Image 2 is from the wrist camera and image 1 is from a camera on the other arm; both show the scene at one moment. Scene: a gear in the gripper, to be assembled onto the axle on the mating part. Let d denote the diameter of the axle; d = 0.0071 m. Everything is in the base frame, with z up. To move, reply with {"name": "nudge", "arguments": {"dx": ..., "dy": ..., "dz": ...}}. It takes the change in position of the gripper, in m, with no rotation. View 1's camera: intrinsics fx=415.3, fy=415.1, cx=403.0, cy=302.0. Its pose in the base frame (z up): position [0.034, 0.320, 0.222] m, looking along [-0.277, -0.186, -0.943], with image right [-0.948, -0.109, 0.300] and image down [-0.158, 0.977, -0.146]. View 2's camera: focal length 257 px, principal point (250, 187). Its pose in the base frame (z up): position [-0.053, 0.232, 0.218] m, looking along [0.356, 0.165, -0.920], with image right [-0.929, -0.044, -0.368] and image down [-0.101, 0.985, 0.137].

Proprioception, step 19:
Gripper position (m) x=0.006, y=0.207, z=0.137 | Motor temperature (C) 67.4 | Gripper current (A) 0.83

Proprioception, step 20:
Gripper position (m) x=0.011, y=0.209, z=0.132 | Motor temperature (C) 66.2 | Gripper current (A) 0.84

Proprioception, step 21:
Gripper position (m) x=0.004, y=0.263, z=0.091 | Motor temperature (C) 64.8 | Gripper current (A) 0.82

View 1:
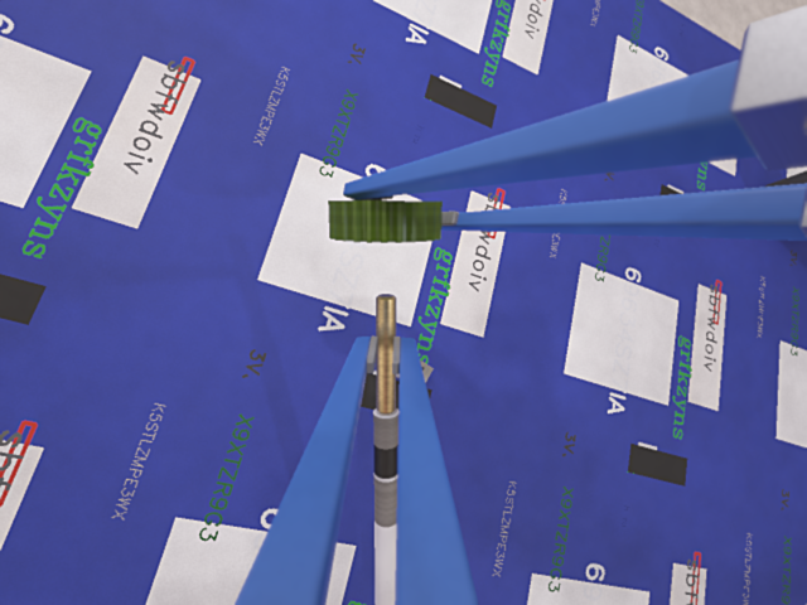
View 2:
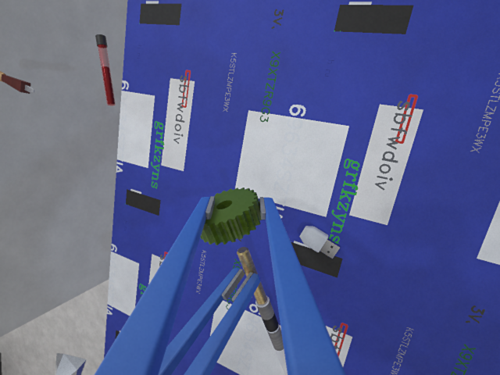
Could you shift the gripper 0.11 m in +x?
{"name": "nudge", "arguments": {"dx": 0.110, "dy": 0.000, "dz": 0.000}}
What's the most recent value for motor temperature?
64.8 C
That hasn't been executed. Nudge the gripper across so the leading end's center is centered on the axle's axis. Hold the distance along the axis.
{"name": "nudge", "arguments": {"dx": 0.000, "dy": 0.000, "dz": 0.000}}
